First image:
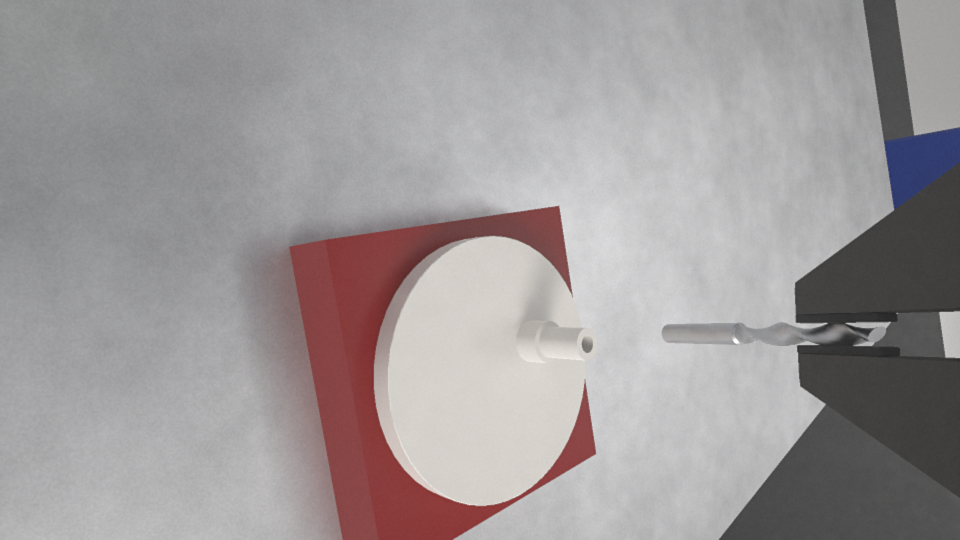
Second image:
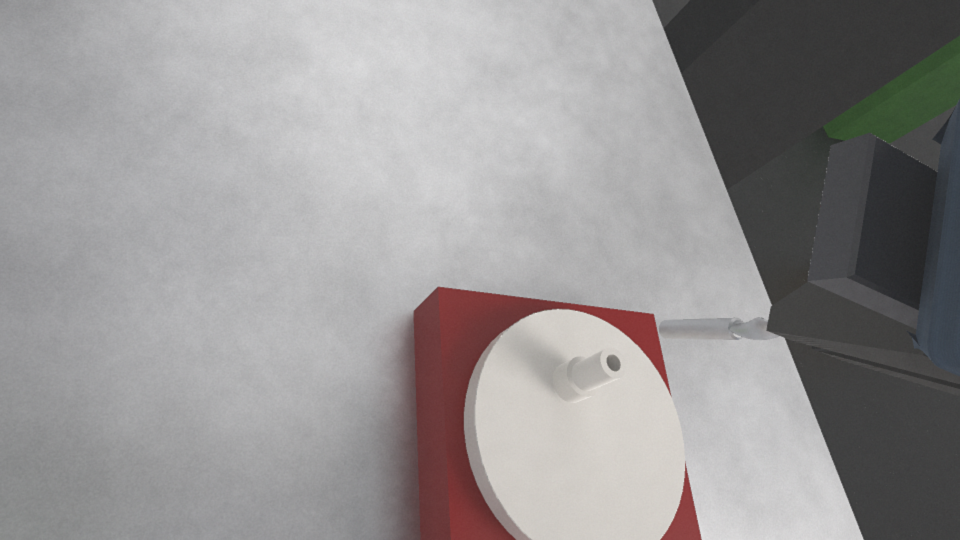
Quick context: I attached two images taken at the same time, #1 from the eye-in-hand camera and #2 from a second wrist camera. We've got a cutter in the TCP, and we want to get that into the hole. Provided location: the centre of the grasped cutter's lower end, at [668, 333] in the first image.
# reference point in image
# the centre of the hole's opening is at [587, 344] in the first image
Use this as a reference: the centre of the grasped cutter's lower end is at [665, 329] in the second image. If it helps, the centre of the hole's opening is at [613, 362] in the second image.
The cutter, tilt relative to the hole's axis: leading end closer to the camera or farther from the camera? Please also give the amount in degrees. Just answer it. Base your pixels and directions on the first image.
farther, 20°
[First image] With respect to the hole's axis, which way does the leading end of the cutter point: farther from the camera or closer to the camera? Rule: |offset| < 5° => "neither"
farther
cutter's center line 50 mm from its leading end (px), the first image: [819, 334]
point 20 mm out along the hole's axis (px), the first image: [639, 346]
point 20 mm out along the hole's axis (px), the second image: [654, 344]
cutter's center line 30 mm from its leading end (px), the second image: [744, 328]
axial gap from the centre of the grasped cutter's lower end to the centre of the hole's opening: 30 mm
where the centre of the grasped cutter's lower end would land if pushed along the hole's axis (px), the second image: [603, 358]
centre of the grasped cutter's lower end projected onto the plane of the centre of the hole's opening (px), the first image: [587, 330]
